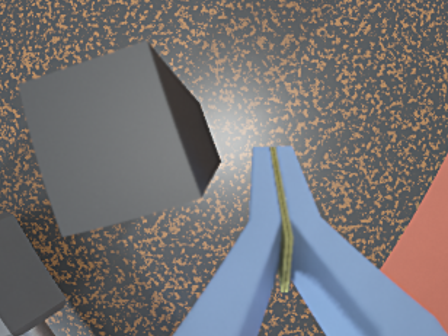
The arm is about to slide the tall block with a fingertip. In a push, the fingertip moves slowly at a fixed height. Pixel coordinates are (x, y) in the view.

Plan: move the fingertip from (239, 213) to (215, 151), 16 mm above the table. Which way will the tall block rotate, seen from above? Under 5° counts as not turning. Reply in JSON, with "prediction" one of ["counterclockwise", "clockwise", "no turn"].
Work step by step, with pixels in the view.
In the view, it goes mostly up.
The center of mass is at (161, 141). Projected to the push's height, it's at (179, 141).
The push's line passes right of the center of mass.
Pushing up, right of the center of mass, turns it counterclockwise.
Answer: {"prediction": "counterclockwise"}
